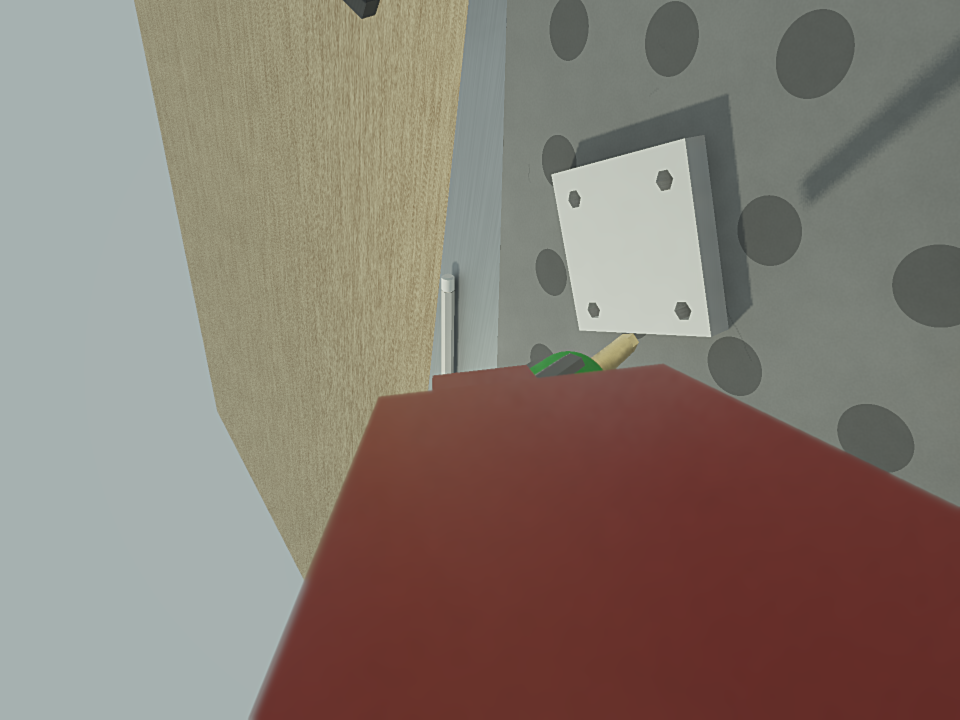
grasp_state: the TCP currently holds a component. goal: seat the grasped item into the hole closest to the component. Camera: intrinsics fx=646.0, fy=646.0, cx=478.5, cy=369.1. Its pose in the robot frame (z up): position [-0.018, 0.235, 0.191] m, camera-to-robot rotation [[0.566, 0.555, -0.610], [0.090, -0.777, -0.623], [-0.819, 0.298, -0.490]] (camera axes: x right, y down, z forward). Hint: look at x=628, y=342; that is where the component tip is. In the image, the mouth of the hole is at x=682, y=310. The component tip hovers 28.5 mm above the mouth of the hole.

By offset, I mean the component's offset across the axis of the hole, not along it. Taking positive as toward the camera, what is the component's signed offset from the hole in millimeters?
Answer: -1 mm

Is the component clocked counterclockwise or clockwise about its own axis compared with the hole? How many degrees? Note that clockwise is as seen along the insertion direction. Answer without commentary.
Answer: 3° clockwise

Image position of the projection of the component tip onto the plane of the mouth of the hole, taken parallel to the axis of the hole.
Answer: x=684, y=320

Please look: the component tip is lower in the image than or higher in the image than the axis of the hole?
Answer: Lower

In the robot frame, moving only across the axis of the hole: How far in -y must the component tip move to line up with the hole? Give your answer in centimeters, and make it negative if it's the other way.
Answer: -0.3

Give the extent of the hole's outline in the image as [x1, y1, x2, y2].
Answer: [674, 301, 691, 320]

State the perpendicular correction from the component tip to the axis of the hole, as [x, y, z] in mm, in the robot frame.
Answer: [-1.9, 3.1, 0.0]

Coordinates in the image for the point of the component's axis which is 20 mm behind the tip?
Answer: x=615, y=353

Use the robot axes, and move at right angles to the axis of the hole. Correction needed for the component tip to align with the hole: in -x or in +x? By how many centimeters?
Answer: 0.2 cm -x

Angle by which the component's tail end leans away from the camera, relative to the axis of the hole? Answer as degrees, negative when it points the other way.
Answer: -33

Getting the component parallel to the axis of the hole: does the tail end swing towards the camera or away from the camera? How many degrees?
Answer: 33° away

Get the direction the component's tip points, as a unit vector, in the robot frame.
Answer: [-0.42, -0.35, -0.83]

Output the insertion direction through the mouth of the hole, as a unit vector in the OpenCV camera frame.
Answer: [0.82, -0.30, 0.49]
